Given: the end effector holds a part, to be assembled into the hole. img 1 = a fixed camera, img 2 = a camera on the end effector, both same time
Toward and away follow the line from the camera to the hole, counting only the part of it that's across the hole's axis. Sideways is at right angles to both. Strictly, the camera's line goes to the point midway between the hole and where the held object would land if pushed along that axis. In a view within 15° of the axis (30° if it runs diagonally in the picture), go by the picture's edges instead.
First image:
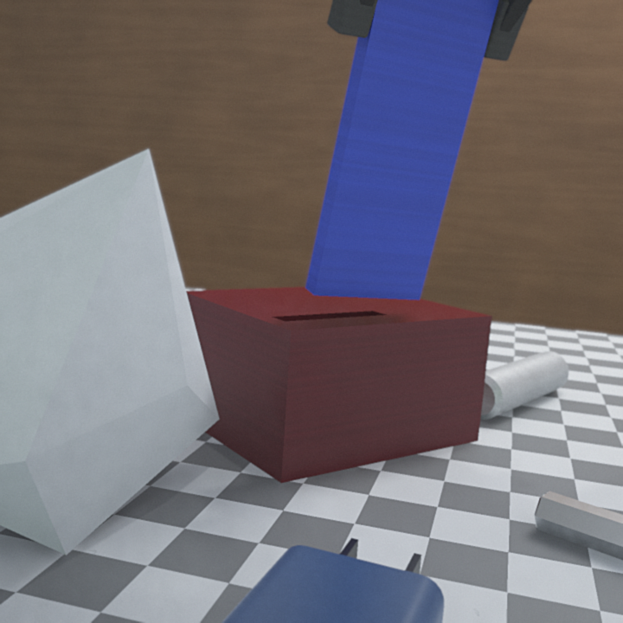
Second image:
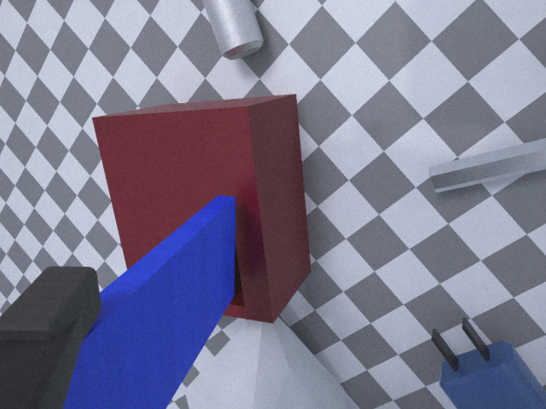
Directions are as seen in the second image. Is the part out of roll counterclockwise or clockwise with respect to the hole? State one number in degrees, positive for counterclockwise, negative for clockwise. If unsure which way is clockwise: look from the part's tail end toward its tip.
-8

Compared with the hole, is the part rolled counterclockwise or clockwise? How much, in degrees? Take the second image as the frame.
Clockwise, 8°

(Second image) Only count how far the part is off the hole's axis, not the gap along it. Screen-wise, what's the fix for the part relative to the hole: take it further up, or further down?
Take it further down on the screen.

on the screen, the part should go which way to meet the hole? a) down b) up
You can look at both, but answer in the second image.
a

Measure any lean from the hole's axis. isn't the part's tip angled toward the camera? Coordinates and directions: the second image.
no

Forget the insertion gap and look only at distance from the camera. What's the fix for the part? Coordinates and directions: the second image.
Move it away from the camera.

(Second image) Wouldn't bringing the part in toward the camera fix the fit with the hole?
No
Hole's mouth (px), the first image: (331, 315)
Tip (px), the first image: (363, 294)
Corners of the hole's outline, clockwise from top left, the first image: (271, 316), (372, 310), (387, 314), (284, 321)
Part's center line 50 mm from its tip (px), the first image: (404, 123)
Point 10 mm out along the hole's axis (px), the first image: (333, 282)
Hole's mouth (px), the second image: (229, 260)
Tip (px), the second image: (226, 247)
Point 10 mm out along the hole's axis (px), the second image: (214, 272)
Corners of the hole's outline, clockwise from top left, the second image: (213, 210), (231, 211), (244, 306), (228, 304)
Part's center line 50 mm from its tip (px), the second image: (155, 334)
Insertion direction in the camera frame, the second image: [0.41, -0.32, 0.86]
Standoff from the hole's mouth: 7 mm
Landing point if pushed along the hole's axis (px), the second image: (236, 239)
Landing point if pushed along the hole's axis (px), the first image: (362, 316)

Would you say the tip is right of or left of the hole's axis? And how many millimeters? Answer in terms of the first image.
Right, 9 mm

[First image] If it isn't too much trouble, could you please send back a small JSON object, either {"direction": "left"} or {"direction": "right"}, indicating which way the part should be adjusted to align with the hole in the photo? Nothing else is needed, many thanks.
{"direction": "left"}
